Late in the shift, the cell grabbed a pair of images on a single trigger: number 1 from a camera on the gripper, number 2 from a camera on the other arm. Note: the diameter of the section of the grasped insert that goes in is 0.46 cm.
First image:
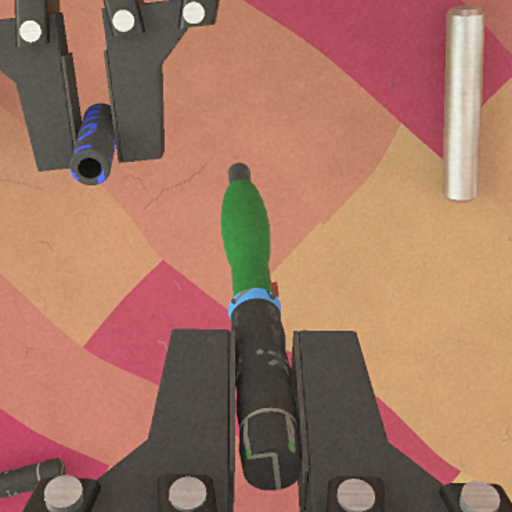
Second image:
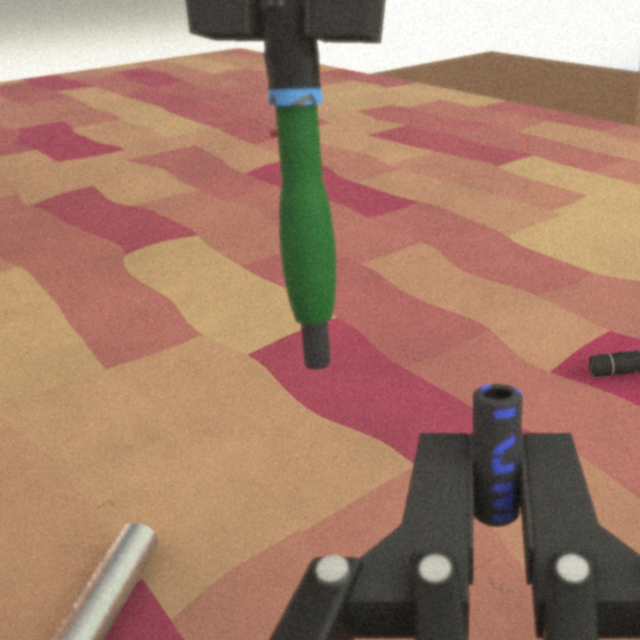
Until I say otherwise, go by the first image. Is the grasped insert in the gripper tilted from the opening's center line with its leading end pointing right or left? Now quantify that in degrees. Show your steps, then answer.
Leading end at (238, 170)
50 mm back along its center line: (257, 332)
If it were straight, that would be at (246, 325)
The difference has a component of 11.9 px right
At about 6.33 px/mm, that's 11.9 / 6.33 = 1.9 mm
Its back end leans asin(1.9 / 50) = 2° that way, so its leading end points left
Final answer: left, 2°
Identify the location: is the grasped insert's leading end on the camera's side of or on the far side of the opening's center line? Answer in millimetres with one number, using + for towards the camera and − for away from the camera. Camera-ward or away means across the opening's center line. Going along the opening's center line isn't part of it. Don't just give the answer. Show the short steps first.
The first image: leading end at (238, 170), opening at (89, 168)
The second image: leading end at (317, 365), opening at (497, 392)
Let g be the gap along the axis, d the offset away from the first image's camera, and s the offset to the right in the first image
s ≈ 30.7 mm
In the first image it looks -6.7 mm out along the axis: 0.5 g + 0.86 d - 0.14 s = -6.7
In the second image it looks 4.1 mm out along the axis: 0.91 g + 0.41 d + 0.08 s = 4.1
Solving: g = 4.2 mm, d = -5.2 mm
Final answer: 5.2
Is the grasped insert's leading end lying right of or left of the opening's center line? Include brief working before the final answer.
Leading end at (238, 170), opening at (89, 168)
Gap along the axis ≈ 4.3 mm
Pushed straight in, it lands at (238, 160)
Its miss has a component of 146.9 px right
Scale that way ≈ 4.78 px/mm
Offset = 146.9 / 4.78 = 30.7 mm
Final answer: right
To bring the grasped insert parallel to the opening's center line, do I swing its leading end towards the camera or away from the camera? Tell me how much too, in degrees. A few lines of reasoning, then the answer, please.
If it were straight, the grasped insert would be seen about 29° from end-on
It's seen about 31° from end-on
Its back end leans 31 - 29 = 2° away from the camera, so its leading end points towards the camera
Final answer: away, 2°
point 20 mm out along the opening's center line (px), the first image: (77, 219)
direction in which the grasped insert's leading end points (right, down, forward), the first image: [-0.05, -0.48, 0.88]
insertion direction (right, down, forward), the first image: [-0.01, -0.46, 0.89]
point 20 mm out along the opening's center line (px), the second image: (499, 282)
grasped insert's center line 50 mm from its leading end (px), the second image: (293, 66)
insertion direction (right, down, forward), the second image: [0.00, 0.96, 0.28]
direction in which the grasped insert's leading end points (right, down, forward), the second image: [0.03, 0.97, 0.25]
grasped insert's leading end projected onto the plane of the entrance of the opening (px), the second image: (319, 388)
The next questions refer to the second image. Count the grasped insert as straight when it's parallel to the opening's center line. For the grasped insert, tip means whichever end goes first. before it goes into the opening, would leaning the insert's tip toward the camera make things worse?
yes
